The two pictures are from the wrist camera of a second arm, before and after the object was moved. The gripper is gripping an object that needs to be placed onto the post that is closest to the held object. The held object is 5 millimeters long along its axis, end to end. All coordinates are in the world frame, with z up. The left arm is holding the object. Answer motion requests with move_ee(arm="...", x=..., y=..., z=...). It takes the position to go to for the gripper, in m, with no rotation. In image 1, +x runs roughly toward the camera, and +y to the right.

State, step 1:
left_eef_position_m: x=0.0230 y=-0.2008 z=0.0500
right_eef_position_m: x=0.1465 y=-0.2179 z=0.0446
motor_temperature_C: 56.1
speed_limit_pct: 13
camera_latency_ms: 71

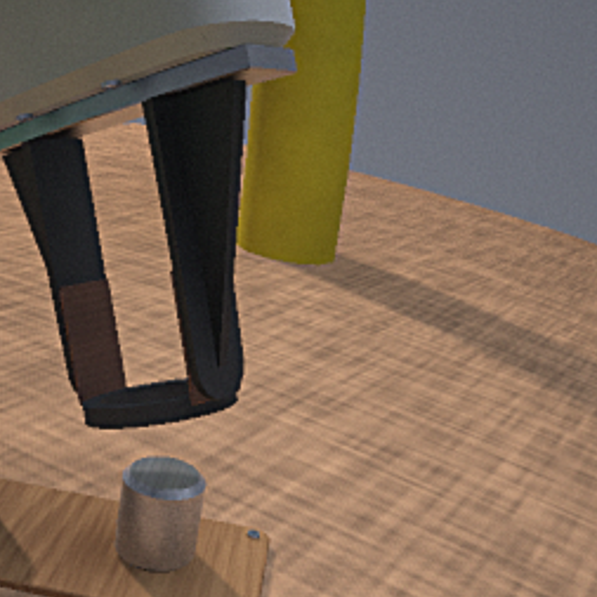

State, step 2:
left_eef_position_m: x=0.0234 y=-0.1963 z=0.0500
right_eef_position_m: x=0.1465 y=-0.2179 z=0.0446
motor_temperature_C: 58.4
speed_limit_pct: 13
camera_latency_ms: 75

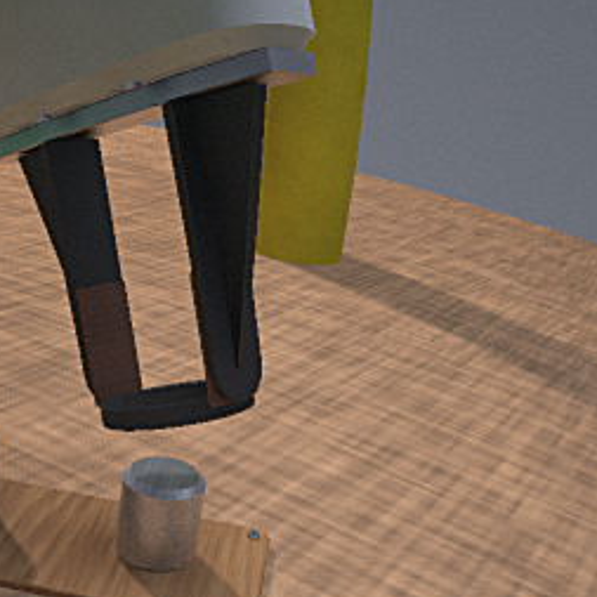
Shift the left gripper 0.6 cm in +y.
move_ee(arm="left", x=0.0234, y=-0.1903, z=0.0500)
